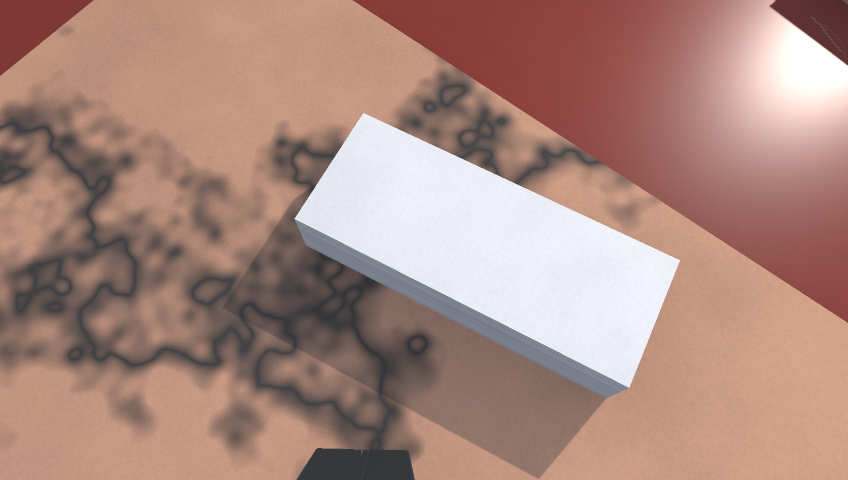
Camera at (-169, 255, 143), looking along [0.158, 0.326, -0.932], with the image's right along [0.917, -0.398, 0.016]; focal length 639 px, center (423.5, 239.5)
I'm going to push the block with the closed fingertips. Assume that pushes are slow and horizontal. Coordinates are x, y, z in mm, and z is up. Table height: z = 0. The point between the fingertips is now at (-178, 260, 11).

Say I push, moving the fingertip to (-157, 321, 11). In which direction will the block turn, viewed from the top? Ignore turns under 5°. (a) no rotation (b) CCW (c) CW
c

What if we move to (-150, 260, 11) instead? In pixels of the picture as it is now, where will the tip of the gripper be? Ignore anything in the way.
(488, 422)

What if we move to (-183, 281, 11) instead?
(297, 392)

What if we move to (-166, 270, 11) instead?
(397, 411)

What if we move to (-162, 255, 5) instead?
(444, 474)
